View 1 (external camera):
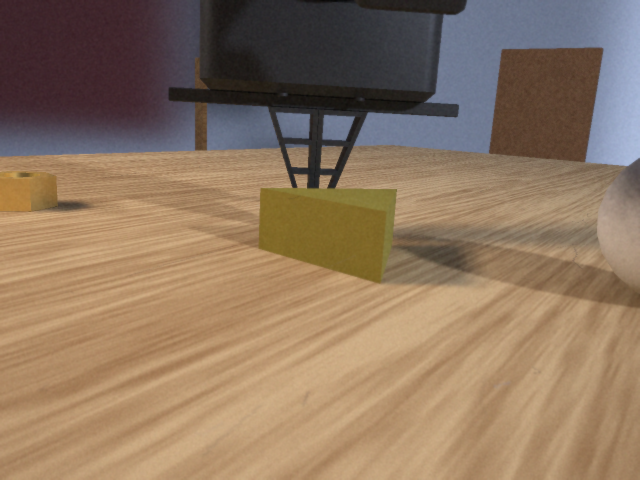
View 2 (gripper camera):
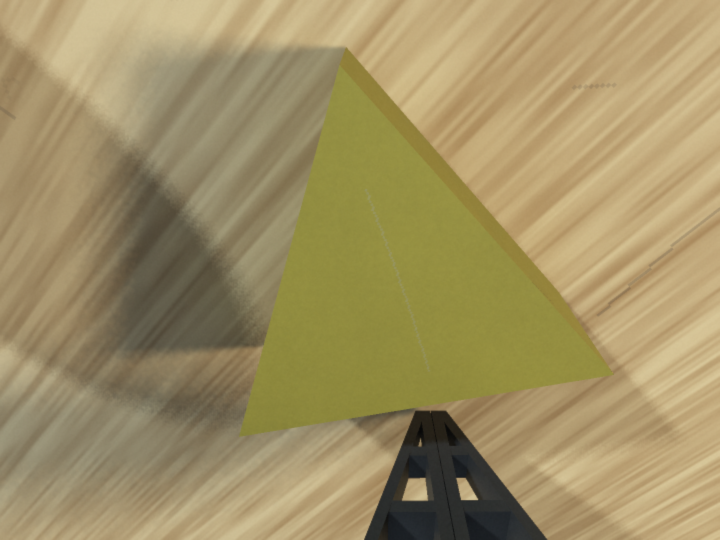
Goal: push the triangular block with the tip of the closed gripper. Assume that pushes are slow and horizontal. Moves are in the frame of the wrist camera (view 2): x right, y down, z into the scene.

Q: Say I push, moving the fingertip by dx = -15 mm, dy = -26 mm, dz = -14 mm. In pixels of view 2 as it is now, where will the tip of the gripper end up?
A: (363, 307)

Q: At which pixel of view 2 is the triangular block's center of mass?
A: (393, 276)

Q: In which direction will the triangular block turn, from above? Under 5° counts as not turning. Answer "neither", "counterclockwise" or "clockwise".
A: clockwise

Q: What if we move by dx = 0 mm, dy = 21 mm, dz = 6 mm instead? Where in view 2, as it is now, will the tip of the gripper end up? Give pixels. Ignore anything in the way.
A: (427, 497)

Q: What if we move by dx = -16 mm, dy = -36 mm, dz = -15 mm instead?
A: (359, 256)
